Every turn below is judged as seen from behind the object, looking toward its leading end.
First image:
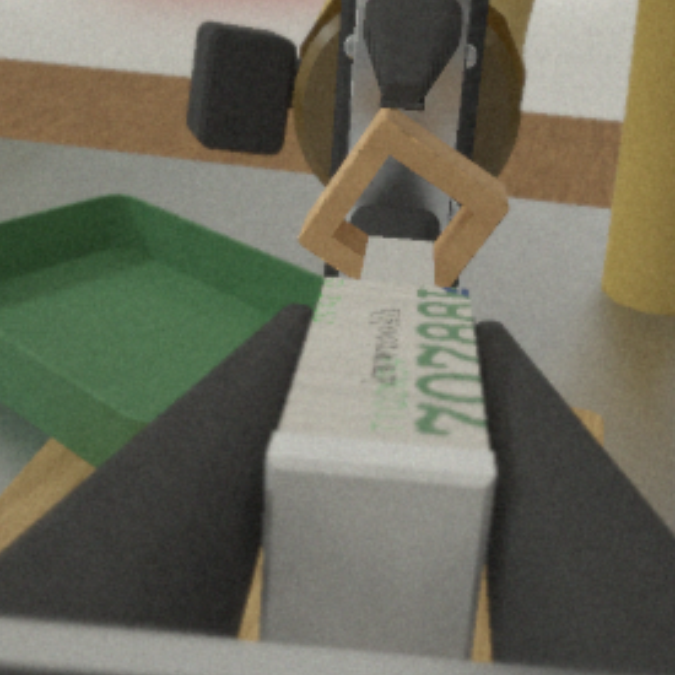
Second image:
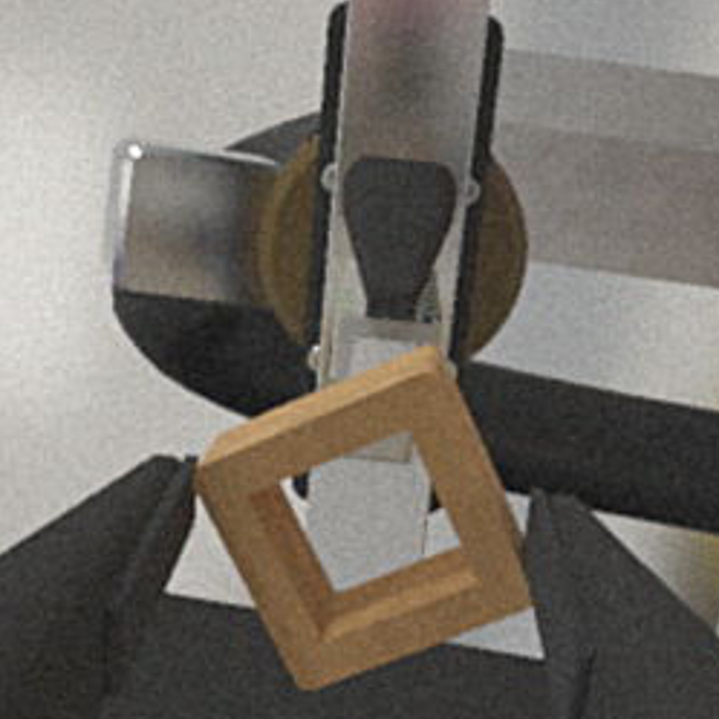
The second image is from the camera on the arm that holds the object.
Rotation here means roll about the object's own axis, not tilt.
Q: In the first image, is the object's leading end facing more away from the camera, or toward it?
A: toward

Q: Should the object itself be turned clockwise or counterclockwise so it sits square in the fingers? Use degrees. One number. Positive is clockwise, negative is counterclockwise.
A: 30
